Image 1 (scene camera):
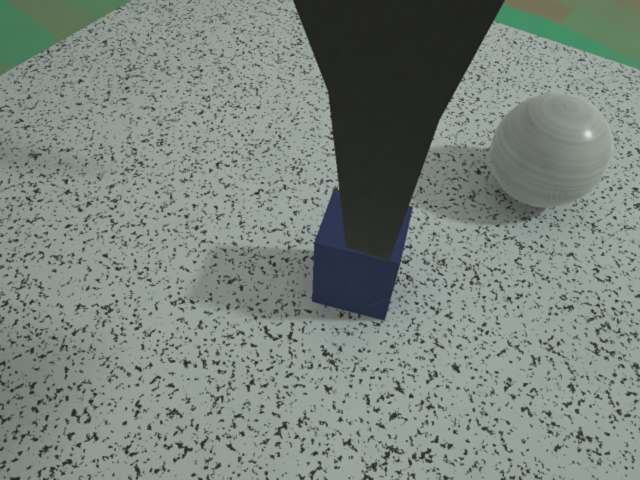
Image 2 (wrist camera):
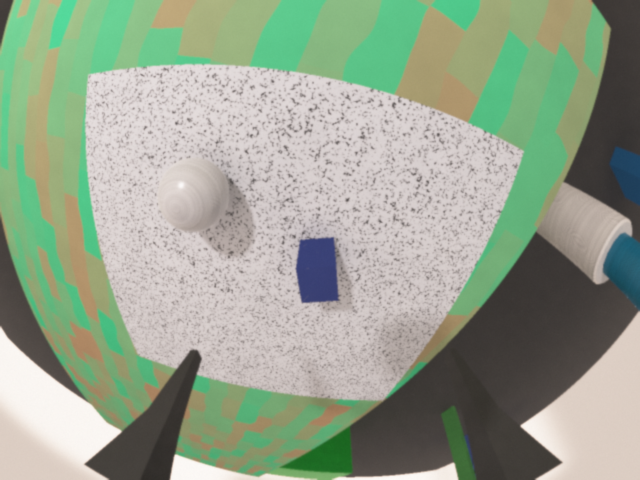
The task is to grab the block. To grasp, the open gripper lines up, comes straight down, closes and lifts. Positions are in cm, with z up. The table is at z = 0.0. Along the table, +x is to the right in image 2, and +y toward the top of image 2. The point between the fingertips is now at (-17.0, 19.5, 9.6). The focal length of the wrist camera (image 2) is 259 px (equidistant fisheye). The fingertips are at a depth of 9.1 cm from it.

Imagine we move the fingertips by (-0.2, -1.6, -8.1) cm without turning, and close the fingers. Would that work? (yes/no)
yes

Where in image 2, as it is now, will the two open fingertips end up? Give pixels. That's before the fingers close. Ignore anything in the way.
(245, 272) and (394, 271)
